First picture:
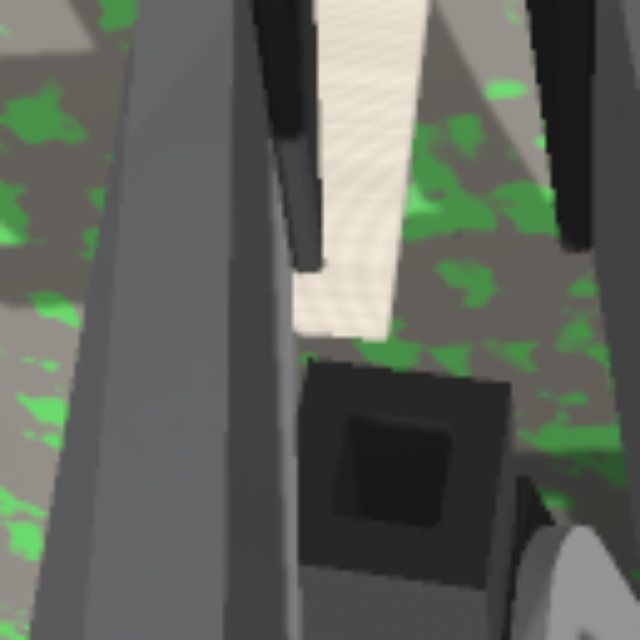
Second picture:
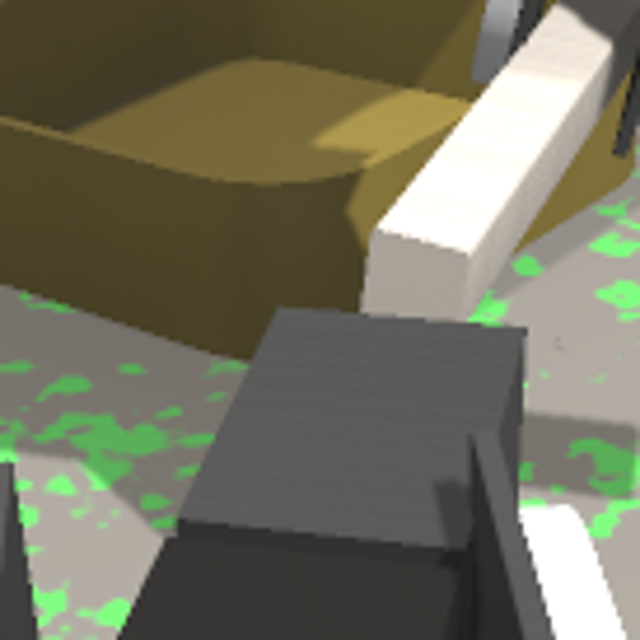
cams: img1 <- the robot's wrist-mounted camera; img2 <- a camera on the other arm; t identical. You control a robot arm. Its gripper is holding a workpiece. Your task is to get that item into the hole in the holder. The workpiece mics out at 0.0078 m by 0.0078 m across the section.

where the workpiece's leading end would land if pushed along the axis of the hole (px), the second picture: [357, 435]
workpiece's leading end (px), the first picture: [334, 285]
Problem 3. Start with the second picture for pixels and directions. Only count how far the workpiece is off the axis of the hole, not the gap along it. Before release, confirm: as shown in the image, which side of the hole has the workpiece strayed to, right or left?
Left
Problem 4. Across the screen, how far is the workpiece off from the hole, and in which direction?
2.4 mm to the left
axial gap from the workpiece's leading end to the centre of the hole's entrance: 21.2 mm
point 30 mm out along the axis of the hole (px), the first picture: [364, 229]
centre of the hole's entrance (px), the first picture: [392, 468]
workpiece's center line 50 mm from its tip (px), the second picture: [572, 66]
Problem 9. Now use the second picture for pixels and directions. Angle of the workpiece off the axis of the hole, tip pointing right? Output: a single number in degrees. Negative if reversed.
-8
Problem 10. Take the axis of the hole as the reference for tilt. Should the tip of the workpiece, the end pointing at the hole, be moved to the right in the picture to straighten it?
Yes
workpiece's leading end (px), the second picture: [414, 286]
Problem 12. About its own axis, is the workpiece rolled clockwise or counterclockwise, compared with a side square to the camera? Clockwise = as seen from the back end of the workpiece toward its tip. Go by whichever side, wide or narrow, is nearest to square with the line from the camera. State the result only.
clockwise
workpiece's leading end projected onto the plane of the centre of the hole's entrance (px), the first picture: [356, 447]
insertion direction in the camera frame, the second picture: [-0.24, 0.62, -0.75]
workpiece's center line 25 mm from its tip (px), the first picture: [357, 43]
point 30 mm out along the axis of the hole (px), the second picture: [471, 222]
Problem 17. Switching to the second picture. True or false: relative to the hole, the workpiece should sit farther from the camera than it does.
False
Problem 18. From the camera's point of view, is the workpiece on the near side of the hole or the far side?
The far side.
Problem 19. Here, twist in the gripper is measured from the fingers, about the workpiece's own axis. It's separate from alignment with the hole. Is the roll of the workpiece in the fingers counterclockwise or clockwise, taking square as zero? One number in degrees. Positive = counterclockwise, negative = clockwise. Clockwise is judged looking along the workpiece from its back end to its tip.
-5
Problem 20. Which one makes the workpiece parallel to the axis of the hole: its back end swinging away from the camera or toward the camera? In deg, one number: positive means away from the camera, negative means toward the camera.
0
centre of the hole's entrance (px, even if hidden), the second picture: [400, 424]
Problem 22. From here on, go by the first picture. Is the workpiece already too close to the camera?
No
